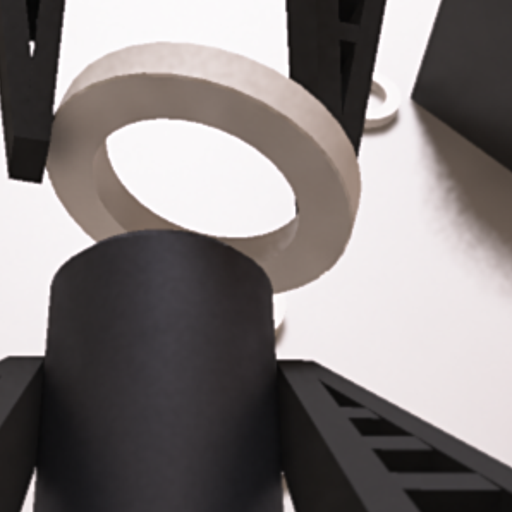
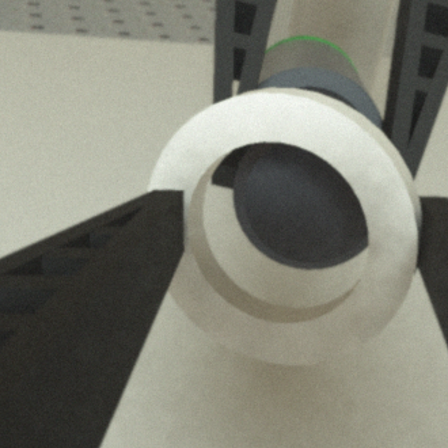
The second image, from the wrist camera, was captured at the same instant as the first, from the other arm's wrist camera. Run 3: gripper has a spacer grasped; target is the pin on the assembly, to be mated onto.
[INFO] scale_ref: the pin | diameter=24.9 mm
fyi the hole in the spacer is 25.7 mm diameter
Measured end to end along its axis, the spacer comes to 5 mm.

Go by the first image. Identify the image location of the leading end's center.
(193, 199)

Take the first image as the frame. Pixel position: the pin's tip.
(161, 282)

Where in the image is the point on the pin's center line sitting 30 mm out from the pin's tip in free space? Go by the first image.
(164, 83)

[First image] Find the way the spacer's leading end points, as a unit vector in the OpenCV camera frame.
[-0.28, 0.80, -0.53]

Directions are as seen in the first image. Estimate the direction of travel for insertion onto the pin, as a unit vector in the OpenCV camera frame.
[0.00, 0.87, -0.50]

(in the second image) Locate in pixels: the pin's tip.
(311, 200)

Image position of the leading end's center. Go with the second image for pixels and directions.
(287, 223)

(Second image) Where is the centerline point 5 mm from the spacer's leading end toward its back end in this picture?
(276, 234)

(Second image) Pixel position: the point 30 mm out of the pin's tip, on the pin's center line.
(317, 272)

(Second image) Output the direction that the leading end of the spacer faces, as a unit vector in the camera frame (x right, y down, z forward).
[0.27, -0.26, 0.93]

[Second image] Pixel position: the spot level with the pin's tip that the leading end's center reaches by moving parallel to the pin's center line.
(288, 198)

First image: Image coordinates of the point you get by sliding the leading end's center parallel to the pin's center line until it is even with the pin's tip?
(194, 285)

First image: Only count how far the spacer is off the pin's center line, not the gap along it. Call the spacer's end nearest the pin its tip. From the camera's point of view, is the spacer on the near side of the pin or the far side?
The far side.

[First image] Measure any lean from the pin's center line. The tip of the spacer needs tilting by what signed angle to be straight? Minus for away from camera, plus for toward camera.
-3.8°

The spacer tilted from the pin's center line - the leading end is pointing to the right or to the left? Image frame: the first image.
Left

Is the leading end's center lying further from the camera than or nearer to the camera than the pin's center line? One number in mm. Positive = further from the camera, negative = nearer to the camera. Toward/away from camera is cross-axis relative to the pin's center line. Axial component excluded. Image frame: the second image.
0
